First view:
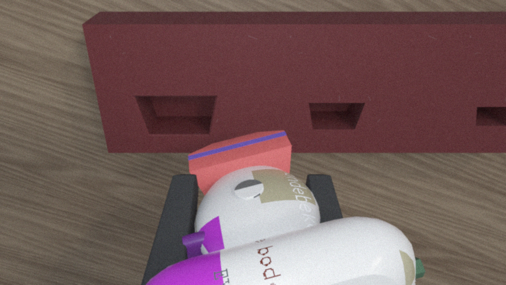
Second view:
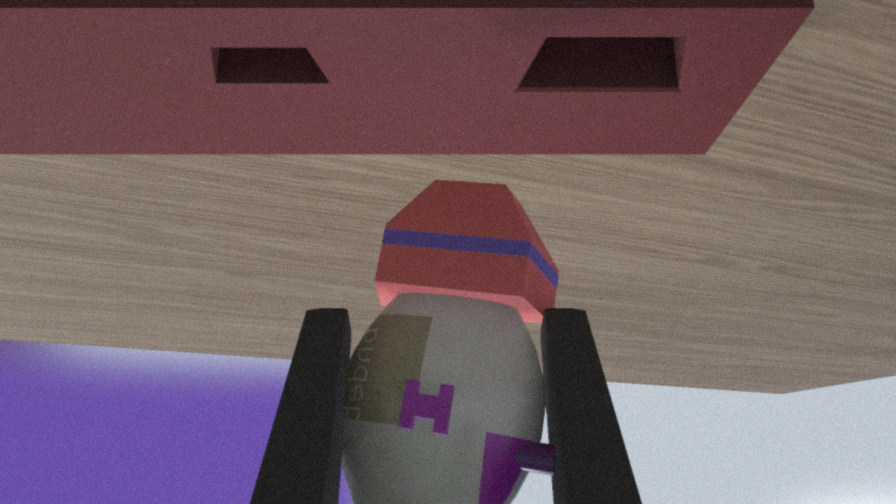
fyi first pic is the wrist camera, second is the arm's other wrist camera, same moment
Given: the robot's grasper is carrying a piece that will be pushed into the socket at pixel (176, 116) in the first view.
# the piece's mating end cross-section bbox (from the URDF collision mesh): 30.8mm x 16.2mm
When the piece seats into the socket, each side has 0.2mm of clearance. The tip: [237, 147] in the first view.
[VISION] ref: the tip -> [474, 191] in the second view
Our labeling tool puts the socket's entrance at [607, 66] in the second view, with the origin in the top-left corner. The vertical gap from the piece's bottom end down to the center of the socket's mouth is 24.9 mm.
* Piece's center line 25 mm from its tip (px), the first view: [248, 190]
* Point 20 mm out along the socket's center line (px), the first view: [168, 141]
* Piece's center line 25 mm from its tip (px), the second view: [451, 331]
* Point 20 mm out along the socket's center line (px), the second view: [615, 165]
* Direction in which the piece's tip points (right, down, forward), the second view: [0.16, -0.94, 0.30]
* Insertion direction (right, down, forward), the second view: [0.00, -0.95, 0.32]
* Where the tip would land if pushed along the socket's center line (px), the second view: [472, 67]
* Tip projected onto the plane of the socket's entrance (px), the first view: [239, 115]
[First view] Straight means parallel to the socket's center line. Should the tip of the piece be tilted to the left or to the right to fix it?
The tip should be tilted to the right.
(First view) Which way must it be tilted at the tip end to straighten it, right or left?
right
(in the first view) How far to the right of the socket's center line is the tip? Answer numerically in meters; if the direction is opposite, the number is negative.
0.0240
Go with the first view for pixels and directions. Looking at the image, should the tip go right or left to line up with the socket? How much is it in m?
0.0240 m left
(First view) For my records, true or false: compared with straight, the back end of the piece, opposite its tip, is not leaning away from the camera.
True
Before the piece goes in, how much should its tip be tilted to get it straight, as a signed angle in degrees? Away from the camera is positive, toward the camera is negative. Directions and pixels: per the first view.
-3°
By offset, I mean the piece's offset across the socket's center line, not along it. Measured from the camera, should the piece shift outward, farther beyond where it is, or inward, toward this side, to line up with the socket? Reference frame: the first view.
Outward
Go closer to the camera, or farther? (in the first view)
Farther.
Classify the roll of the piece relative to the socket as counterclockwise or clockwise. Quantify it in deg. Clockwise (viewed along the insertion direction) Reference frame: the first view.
11 degrees counterclockwise
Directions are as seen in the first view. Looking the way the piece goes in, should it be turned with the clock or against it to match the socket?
With it
